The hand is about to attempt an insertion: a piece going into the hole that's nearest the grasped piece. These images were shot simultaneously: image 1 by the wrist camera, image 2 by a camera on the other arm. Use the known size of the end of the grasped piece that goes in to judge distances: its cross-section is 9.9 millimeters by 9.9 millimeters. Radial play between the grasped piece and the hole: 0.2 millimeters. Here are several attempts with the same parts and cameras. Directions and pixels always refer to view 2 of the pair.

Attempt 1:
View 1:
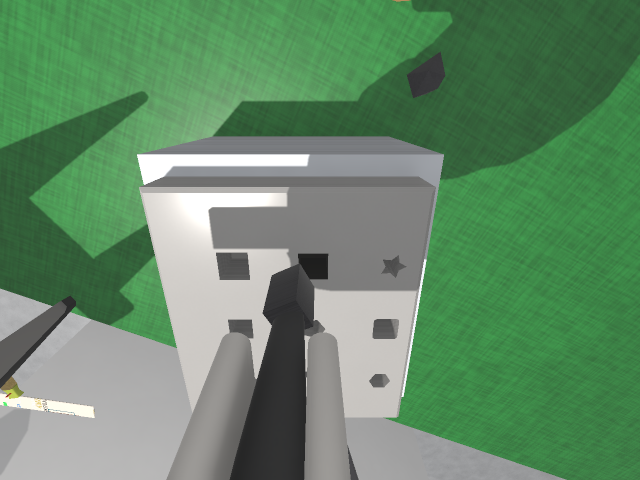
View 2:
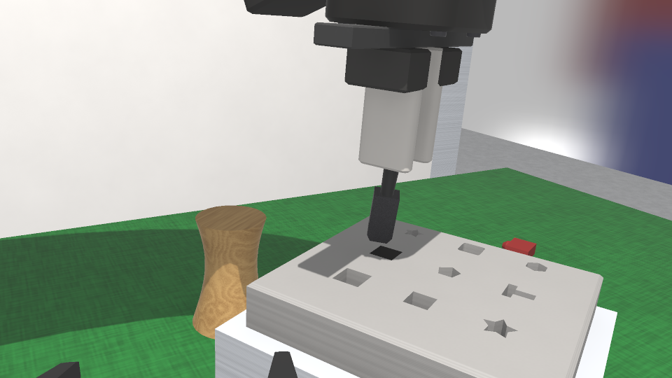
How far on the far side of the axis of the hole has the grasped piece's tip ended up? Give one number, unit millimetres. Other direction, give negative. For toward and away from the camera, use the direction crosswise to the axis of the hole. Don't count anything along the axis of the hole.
-5.0
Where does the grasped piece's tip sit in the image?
[378, 238]
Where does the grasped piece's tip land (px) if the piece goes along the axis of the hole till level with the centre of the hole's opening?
[376, 256]
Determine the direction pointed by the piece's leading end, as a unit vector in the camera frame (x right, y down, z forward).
[-0.13, 0.92, 0.38]
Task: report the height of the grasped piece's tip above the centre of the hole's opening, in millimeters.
8.1 mm

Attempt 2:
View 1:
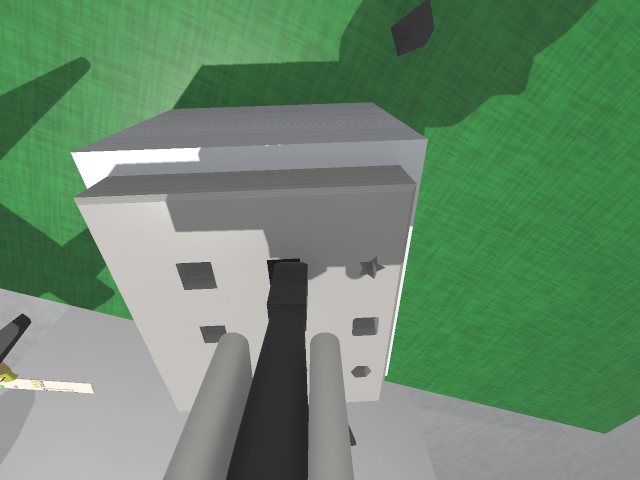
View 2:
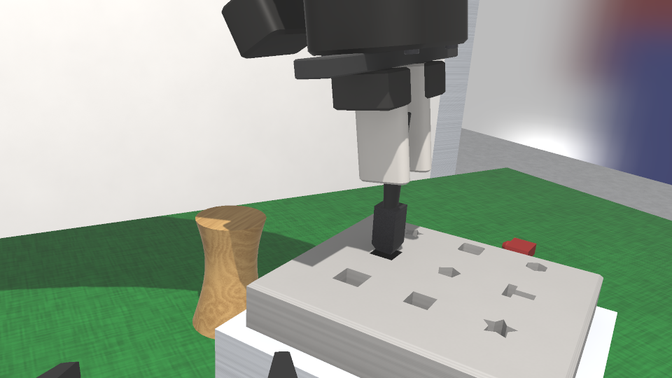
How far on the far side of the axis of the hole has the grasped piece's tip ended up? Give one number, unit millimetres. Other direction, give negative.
+2.7
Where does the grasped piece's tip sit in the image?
[387, 249]
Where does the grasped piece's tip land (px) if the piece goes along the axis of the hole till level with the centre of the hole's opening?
[387, 250]
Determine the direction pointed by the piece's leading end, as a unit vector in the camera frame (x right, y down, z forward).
[-0.04, 0.93, 0.36]
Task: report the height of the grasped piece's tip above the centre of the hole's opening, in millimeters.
0.3 mm

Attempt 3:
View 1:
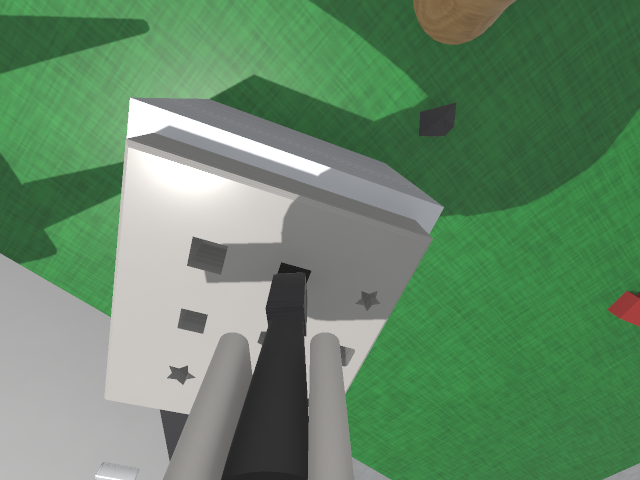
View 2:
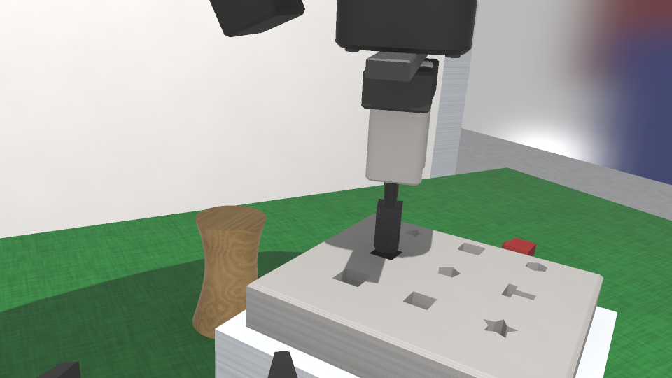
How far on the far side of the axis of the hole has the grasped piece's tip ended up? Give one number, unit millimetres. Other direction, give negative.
0.0
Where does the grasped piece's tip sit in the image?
[386, 249]
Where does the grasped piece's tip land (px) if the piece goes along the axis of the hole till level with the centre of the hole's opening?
[386, 252]
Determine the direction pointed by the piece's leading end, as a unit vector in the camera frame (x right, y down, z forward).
[-0.04, 0.94, 0.35]
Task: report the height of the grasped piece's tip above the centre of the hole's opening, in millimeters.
1.6 mm
